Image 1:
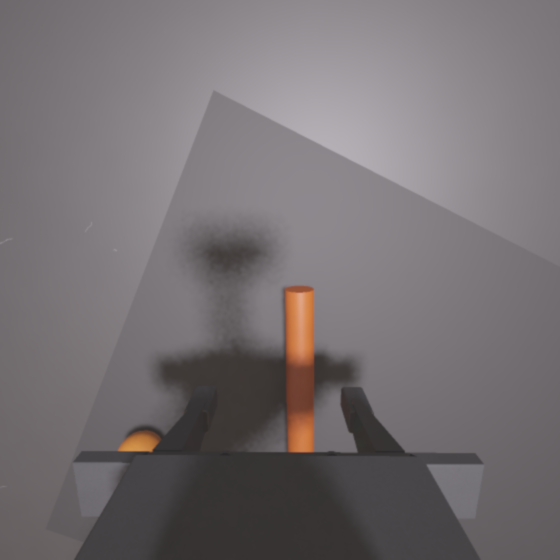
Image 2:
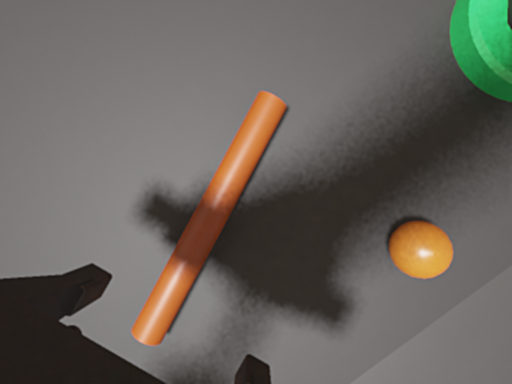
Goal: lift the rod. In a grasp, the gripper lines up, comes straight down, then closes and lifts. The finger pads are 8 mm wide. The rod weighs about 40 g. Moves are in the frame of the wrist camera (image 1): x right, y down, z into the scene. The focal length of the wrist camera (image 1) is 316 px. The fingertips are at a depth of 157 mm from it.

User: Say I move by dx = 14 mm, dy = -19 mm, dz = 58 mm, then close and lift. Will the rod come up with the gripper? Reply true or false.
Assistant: true

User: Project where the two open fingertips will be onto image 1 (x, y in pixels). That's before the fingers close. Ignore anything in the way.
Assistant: (254, 336) and (344, 336)
